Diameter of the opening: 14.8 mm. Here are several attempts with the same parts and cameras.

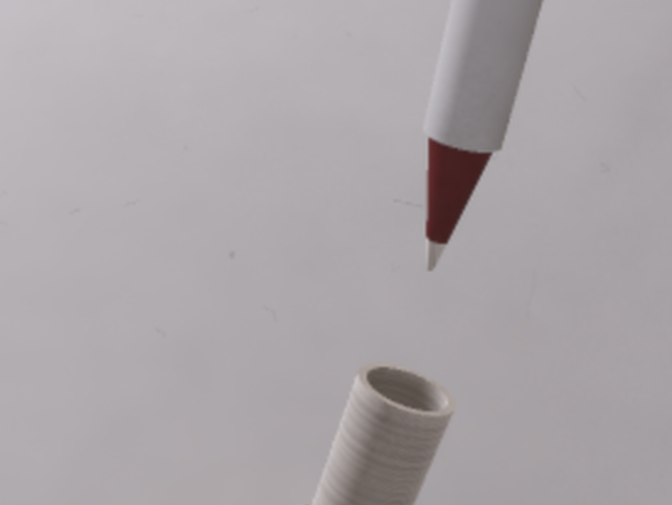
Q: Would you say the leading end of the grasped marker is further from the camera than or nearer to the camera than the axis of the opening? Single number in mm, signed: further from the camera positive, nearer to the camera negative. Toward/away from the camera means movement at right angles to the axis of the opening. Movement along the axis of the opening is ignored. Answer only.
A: -1
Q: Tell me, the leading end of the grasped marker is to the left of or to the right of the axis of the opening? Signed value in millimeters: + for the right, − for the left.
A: -3
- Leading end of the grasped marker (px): x=429, y=269
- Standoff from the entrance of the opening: 21 mm

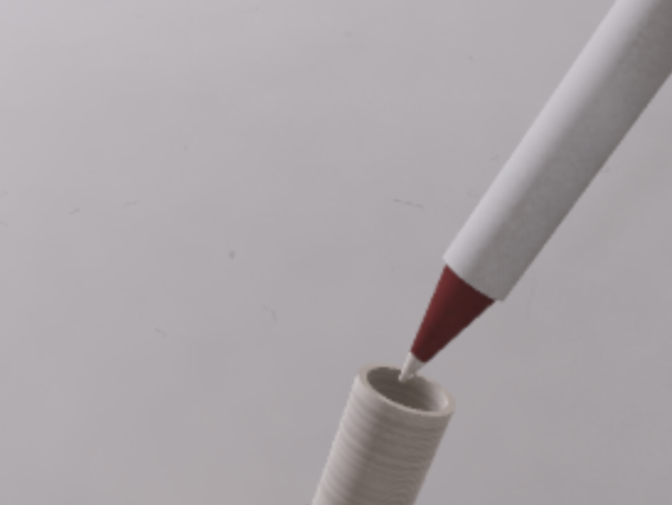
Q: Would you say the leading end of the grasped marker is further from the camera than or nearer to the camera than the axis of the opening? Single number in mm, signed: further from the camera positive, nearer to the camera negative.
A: -5
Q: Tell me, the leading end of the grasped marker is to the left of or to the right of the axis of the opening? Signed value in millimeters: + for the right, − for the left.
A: -1
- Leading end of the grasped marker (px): x=401, y=380
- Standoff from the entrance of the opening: 3 mm

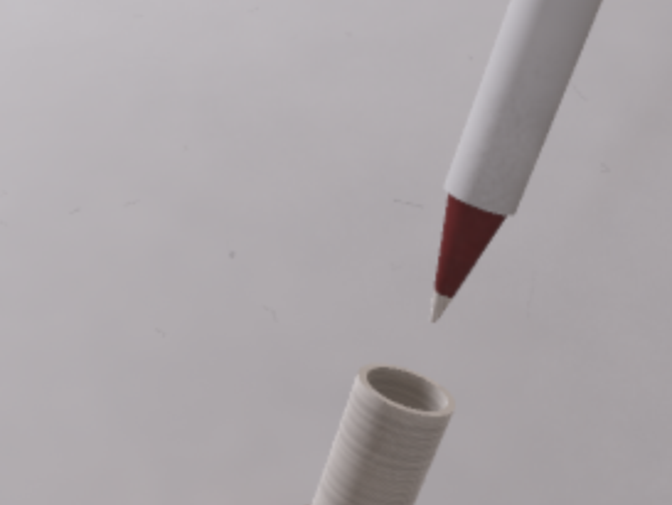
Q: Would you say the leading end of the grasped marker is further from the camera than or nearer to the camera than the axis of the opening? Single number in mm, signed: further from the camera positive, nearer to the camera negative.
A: 0
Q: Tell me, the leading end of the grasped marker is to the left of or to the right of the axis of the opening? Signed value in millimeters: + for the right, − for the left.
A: 0
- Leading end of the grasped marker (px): x=432, y=321
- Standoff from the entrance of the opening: 13 mm

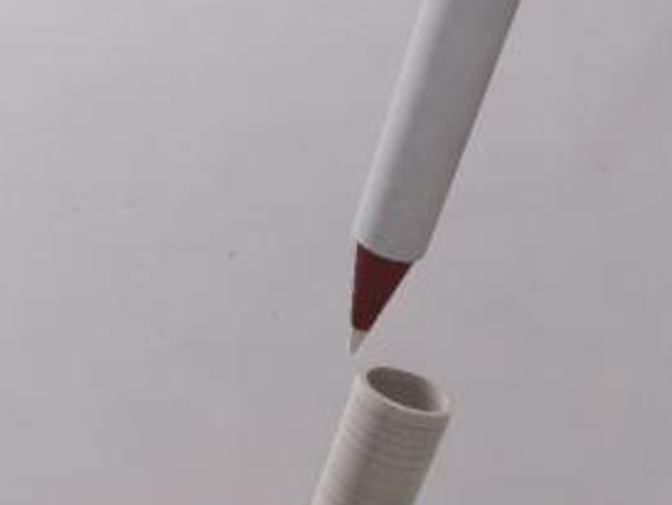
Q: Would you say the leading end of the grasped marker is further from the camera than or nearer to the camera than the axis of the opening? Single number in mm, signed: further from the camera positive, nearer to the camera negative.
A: -3
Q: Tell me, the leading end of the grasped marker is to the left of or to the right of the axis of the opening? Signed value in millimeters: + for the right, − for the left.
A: -11
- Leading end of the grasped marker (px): x=351, y=351
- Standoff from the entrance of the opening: 4 mm
